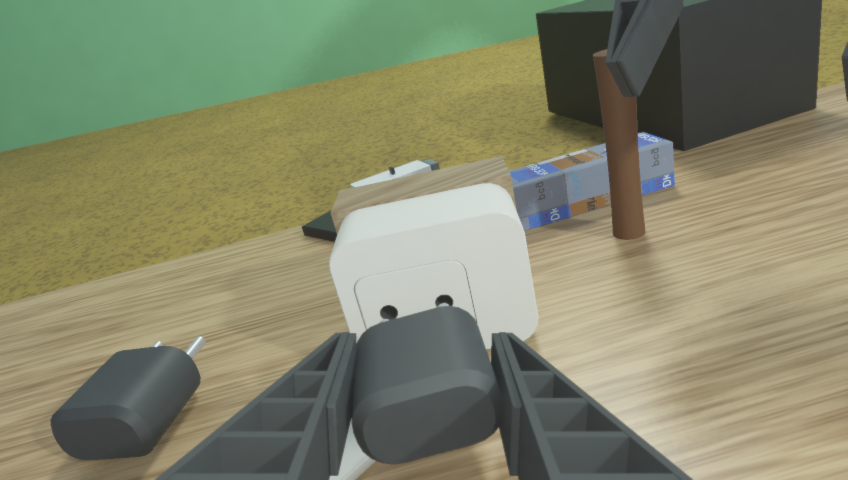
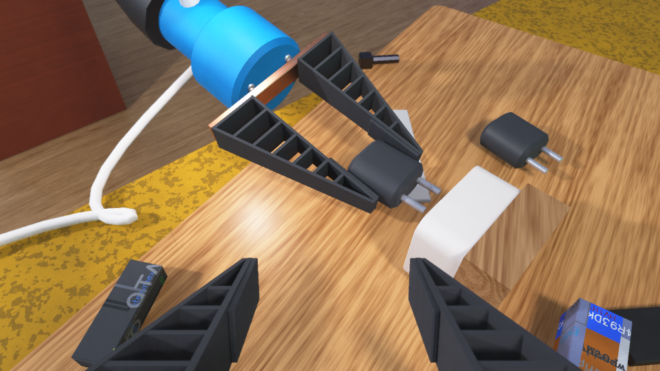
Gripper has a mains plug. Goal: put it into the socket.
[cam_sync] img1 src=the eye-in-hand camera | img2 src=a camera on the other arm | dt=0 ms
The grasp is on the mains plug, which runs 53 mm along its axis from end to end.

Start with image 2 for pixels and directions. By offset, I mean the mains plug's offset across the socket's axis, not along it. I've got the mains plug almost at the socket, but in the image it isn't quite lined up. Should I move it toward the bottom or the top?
bottom
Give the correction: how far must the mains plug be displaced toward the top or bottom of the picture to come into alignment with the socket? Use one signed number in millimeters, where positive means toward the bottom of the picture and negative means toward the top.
+1.9 mm
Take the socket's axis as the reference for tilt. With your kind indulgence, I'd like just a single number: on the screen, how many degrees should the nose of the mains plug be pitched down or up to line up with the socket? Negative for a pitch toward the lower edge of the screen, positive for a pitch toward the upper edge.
-3°
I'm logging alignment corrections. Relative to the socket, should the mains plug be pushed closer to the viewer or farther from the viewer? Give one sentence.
It should be pushed farther from the viewer.
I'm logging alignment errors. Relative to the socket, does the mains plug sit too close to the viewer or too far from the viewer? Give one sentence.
It sits too close to the viewer.
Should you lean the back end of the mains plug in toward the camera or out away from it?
away
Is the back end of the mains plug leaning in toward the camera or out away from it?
toward
